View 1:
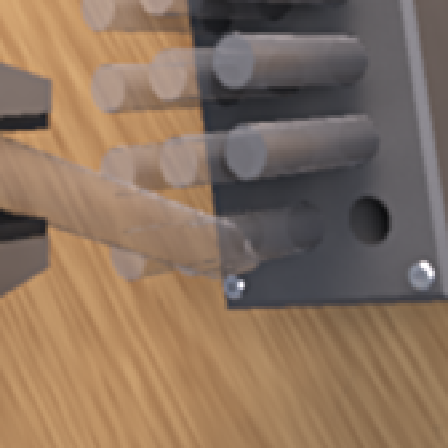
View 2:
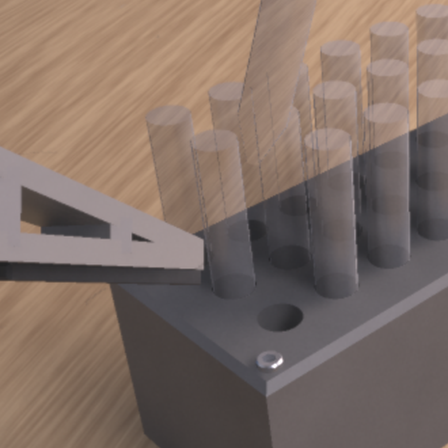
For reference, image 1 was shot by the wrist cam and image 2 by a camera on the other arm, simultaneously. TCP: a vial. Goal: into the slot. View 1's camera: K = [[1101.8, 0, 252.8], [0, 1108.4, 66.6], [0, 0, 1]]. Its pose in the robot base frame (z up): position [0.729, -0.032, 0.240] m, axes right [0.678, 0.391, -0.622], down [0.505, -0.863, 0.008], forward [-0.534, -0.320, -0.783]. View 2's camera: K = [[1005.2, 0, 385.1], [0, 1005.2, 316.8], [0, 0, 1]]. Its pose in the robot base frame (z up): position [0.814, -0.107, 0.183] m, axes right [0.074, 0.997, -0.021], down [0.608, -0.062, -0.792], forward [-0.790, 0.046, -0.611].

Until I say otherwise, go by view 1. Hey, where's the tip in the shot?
(252, 261)
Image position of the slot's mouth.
(369, 220)
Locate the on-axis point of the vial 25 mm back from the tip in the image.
(158, 228)
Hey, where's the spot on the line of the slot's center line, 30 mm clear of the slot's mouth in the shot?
(279, 240)
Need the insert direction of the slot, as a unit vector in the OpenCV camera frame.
[0.62, -0.01, 0.78]
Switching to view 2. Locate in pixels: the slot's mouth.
(280, 317)
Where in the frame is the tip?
(253, 162)
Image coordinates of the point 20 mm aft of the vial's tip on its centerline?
(275, 59)
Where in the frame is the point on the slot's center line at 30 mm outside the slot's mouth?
(267, 196)
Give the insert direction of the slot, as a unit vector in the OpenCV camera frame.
[0.02, 0.79, 0.61]
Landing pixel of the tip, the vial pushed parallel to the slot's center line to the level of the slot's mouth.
(271, 323)
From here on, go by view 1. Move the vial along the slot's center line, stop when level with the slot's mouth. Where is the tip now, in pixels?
(372, 233)
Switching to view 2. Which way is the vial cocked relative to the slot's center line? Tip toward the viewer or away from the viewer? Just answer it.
toward
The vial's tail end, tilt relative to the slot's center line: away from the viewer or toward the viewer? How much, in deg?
9° away
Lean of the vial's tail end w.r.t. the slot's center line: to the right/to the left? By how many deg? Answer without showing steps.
18° right
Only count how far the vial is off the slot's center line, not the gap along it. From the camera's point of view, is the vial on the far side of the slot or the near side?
The near side
